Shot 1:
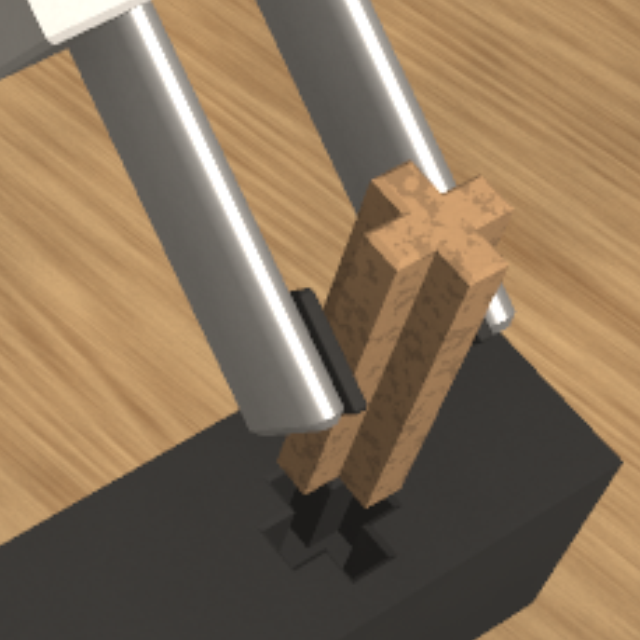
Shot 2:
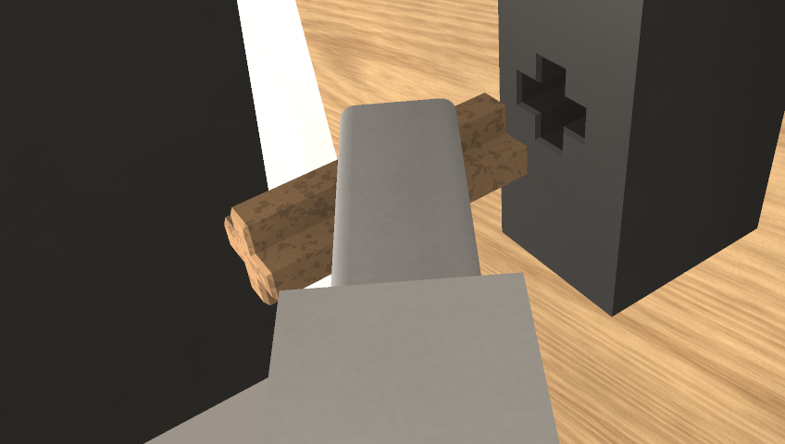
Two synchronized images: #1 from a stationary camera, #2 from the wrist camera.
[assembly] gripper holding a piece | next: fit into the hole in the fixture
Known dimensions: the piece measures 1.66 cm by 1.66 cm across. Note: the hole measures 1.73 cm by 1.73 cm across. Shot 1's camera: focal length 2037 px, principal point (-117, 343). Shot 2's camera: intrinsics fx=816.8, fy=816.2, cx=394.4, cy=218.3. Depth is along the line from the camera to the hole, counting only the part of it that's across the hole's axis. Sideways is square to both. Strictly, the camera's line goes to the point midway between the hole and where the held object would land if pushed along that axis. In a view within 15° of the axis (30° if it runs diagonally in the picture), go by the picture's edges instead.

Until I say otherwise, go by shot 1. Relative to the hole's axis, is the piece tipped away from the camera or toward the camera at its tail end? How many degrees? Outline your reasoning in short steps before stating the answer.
Tip at (340, 452)
30 mm back along its center line: (397, 319)
If it were straight, that would be at (393, 322)
The difference has a component of 3.2 px away from the camera
At about 6.92 px/mm, that's 3.2 / 6.92 = 0.5 mm
Its tail end leans asin(0.5 / 30) = 1° that way, so its tip points toward the camera
Answer: Away, 1°
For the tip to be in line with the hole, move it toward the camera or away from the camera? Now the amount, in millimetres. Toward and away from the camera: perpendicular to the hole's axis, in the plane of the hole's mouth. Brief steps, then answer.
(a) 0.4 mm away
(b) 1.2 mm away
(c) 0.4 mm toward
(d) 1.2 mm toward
Shot 1: tip at (340, 452), hole at (329, 516)
Shot 2: tip at (499, 137), hole at (549, 106)
Let g be the gap along the axis, d the offset away from shot 1's camera, and s the offset to the right in shot 1
s ≈ -1.9 mm
In shot 1 it looks 8.0 mm out along the axis: 0.52 g + 0.85 d + 0.01 s = 8.0
In shot 2 it looks 10.1 mm out along the axis: 0.82 g + 0.07 d + 0.57 s = 10.1
Solving: g = 13.5 mm, d = 1.2 mm
Answer: d
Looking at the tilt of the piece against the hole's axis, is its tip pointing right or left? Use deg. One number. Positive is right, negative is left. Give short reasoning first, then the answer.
Tip at (340, 452)
30 mm back along its center line: (397, 319)
If it were straight, that would be at (393, 322)
The difference has a component of 2.3 px right
At about 8.84 px/mm, that's 2.3 / 8.84 = 0.3 mm
Its tail end leans asin(0.3 / 30) = 1° that way, so its tip points left
Answer: -1
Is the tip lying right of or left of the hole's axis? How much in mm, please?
Left, 1.9 mm
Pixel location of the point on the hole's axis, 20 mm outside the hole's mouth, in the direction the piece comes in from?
(362, 439)
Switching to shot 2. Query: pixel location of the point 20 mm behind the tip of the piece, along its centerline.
(405, 183)
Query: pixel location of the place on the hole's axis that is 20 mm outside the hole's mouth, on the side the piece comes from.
(462, 146)
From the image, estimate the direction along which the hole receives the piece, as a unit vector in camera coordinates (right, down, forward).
[0.83, -0.40, 0.38]
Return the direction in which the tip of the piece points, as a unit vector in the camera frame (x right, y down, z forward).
[0.83, -0.42, 0.37]
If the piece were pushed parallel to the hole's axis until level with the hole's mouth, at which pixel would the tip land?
(557, 110)
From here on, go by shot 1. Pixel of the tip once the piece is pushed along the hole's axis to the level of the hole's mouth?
(319, 503)
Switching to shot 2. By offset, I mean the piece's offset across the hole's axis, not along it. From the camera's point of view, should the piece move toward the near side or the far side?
Toward the far side.
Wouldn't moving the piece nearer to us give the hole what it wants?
No
